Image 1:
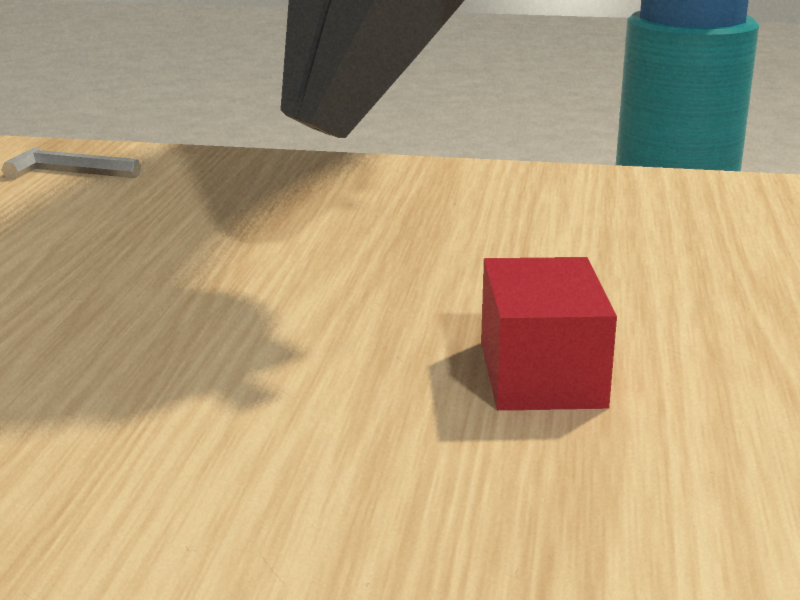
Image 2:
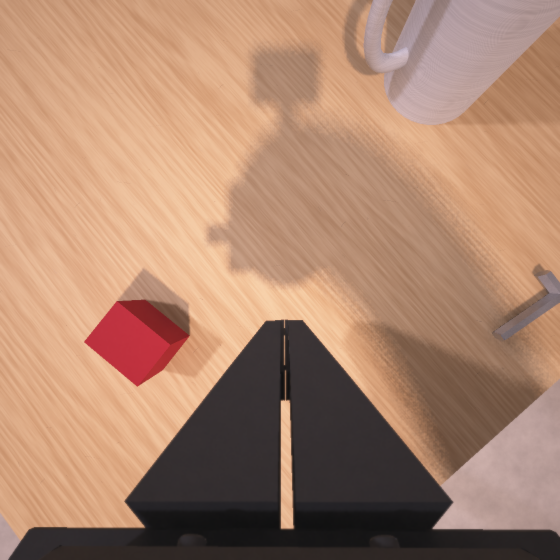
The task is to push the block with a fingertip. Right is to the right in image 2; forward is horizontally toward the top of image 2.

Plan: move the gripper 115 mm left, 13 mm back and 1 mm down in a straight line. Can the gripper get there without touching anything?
Yes
